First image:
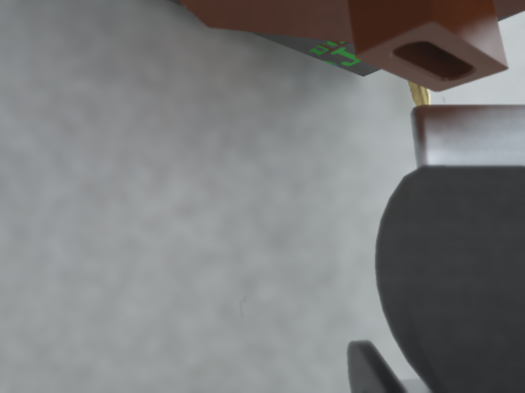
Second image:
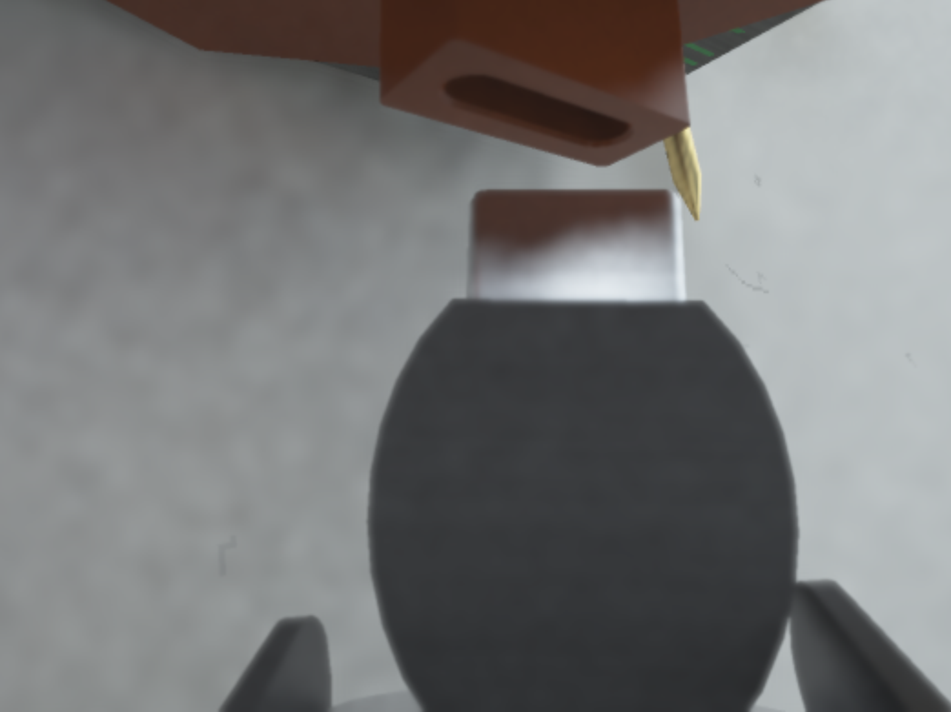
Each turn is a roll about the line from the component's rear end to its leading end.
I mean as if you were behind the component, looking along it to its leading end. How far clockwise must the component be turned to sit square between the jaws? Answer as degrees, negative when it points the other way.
0
